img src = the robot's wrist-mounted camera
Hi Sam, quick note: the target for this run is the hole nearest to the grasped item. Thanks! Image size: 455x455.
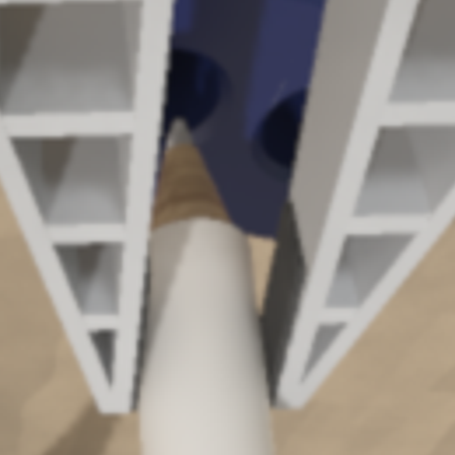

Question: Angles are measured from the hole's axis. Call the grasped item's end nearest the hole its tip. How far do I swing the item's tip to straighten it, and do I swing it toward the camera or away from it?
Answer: 2°, away from the camera

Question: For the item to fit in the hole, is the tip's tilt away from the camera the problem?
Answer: No

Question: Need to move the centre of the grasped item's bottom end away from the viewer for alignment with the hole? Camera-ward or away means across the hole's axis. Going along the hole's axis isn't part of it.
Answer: No

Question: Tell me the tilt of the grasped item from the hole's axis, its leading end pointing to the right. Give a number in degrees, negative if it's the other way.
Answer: +1

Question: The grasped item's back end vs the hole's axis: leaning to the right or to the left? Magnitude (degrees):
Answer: 1° left

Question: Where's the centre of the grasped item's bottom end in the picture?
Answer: [178, 124]

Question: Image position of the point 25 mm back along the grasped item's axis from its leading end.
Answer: [190, 261]

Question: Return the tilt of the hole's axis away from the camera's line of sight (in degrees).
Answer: 44

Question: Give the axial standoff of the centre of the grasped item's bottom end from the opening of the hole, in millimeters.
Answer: 3.1

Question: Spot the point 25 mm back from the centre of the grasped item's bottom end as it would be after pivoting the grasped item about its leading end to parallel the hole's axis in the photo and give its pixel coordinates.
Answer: [192, 257]

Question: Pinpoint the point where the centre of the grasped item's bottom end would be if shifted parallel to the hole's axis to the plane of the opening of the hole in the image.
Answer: [177, 108]
